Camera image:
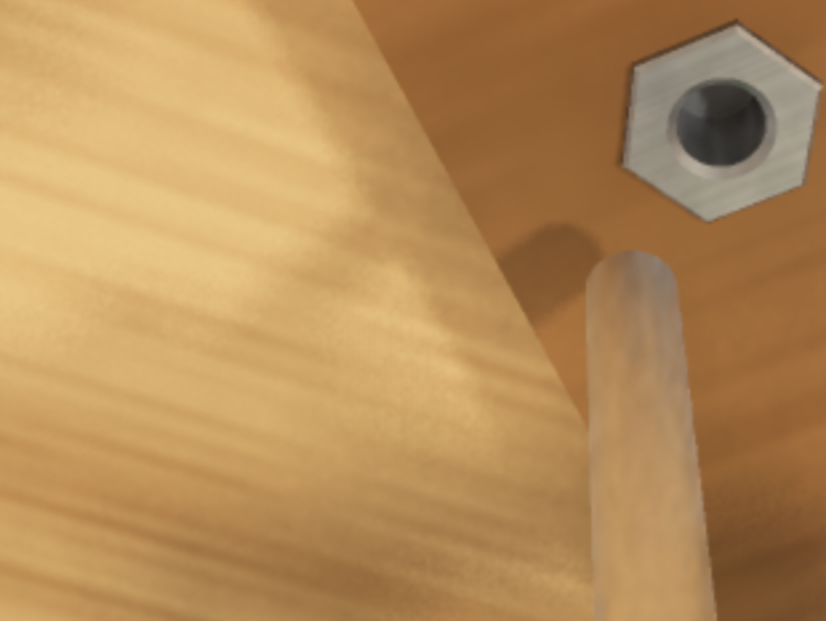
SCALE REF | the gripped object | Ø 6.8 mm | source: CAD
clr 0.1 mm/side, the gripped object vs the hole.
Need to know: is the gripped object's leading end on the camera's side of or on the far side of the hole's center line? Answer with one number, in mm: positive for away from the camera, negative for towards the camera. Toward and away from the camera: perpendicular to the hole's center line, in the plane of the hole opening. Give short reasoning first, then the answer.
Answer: Leading end at (631, 290), hole at (721, 129)
Gap along the axis ≈ 10.4 mm
Pushed straight in, it lands at (630, 226)
Its miss has a component of 90.0 px away from the camera
Scale that way ≈ 11.47 px/mm
Offset = 90.0 / 11.47 = 7.8 mm
=> 7.8
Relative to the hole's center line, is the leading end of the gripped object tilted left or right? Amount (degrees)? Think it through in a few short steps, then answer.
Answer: Leading end at (631, 290)
30 mm back along its center line: (650, 554)
If it were straight, that would be at (635, 542)
The difference has a component of 13.6 px right
At about 17.11 px/mm, that's 13.6 / 17.11 = 0.8 mm
Its back end leans asin(0.8 / 30) = 2° that way, so its leading end points left
=> left, 2°
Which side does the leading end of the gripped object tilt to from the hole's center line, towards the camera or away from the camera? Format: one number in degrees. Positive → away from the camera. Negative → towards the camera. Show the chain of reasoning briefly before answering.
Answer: If it were straight, the gripped object would be seen about 29° from end-on
It's seen about 31° from end-on
Its back end leans 31 - 29 = 2° away from the camera, so its leading end points towards the camera
=> -2
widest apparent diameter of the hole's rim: 91 px
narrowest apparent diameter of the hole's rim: 83 px
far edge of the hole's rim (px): (724, 170)
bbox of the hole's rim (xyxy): [676, 87, 767, 171]
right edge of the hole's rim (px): (767, 126)
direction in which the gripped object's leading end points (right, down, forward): [-0.05, -0.51, 0.86]
